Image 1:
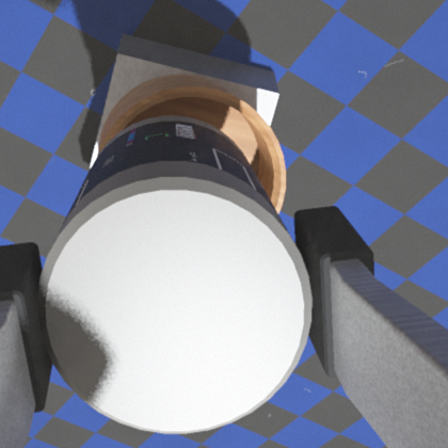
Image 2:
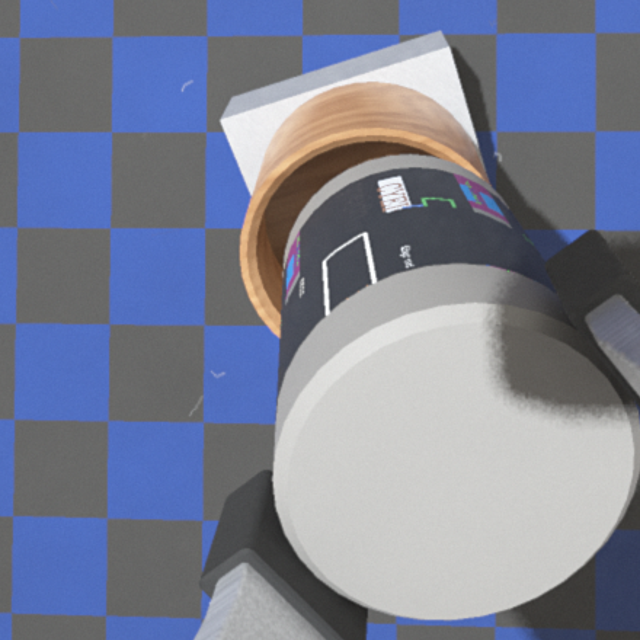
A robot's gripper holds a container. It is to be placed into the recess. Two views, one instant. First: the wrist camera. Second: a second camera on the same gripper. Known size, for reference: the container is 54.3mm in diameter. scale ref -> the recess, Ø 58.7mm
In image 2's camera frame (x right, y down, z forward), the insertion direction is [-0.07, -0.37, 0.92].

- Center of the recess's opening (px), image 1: (190, 182)
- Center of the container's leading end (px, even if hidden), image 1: (170, 199)
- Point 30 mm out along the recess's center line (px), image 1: (200, 208)
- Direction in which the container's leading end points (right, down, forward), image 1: [0.03, -0.17, 0.98]
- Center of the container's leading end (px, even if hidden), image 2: (404, 267)
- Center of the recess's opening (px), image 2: (375, 257)
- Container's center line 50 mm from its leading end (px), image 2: (436, 379)
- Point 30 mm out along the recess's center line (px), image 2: (378, 315)
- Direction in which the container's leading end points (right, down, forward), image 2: [-0.13, -0.34, 0.93]
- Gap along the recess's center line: 16.8 mm
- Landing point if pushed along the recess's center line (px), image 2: (400, 238)
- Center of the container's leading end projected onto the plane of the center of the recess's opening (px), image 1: (167, 185)
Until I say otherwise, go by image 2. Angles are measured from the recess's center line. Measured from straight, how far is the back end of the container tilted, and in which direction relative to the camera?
2°, toward the camera
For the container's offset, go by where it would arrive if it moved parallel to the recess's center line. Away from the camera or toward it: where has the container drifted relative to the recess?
Toward it
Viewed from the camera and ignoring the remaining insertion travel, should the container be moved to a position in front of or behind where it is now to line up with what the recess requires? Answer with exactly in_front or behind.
behind
